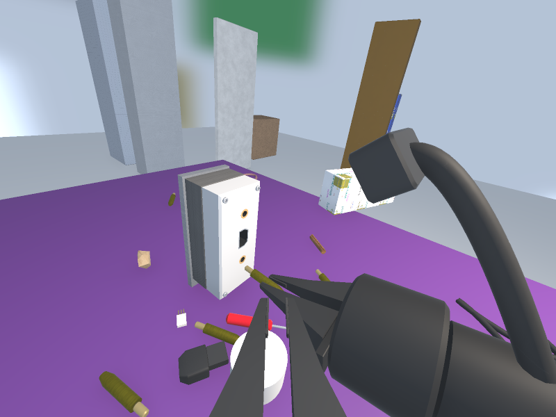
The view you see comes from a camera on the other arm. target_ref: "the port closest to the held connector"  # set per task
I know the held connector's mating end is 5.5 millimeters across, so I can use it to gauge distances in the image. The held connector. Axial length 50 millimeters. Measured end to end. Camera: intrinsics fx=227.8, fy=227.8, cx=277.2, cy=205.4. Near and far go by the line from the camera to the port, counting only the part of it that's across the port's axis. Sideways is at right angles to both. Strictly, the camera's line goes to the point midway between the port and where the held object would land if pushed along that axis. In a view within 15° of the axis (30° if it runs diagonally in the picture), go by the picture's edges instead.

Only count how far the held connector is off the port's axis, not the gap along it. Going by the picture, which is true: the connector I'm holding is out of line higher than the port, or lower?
lower

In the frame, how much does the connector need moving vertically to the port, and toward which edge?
4.9 mm, toward the top edge

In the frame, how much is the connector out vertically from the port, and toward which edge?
4.9 mm, toward the bottom edge

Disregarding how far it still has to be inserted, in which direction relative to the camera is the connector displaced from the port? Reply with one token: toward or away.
away
